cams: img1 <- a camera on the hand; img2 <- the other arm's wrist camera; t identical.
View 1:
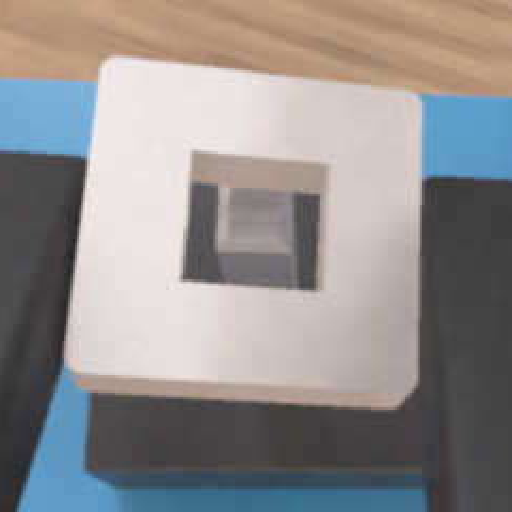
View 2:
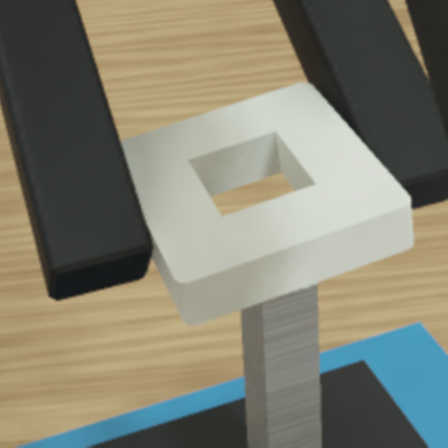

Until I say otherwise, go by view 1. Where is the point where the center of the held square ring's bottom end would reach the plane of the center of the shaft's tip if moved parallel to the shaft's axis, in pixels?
x=254, y=262

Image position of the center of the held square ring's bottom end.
x=252, y=248

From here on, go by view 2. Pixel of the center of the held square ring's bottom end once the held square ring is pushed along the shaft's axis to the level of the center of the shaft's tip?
x=258, y=242

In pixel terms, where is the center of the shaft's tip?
x=276, y=266

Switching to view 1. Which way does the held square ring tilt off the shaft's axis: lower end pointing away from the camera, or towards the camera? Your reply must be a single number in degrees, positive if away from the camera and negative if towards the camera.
-1.1

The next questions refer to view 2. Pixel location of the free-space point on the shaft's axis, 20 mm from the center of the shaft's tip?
x=270, y=108

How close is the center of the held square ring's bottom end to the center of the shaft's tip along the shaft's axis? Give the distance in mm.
4 mm

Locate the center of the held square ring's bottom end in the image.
x=256, y=214

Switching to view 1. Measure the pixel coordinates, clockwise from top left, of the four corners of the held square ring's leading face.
x=108, y=92, x=408, y=125, x=403, y=410, x=71, y=391

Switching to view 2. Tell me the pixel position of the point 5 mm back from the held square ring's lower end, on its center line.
x=251, y=178

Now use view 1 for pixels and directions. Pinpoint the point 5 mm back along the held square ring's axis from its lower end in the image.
x=256, y=225

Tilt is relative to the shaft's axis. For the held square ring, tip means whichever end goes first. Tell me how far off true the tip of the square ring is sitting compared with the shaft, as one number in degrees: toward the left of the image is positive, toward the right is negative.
6.3°

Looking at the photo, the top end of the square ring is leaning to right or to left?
right

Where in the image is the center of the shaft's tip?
x=254, y=212

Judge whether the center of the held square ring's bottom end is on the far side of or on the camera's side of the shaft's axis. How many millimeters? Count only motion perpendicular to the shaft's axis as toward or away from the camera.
5 mm to the camera's side

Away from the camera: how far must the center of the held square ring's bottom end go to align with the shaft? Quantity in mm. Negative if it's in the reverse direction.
5

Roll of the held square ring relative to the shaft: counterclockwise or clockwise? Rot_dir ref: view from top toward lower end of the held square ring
Clockwise

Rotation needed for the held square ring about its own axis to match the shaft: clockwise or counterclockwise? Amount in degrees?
1.7° counterclockwise

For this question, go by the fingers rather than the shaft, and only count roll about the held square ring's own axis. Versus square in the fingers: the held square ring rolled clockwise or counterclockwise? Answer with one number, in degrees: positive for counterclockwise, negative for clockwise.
0.1

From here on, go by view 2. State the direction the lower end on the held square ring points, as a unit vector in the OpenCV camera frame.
[0.17, 0.88, 0.43]

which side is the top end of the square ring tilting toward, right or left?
left

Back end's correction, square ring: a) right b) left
a

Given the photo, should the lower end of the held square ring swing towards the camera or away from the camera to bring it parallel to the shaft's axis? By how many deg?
4.4° towards

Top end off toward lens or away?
toward
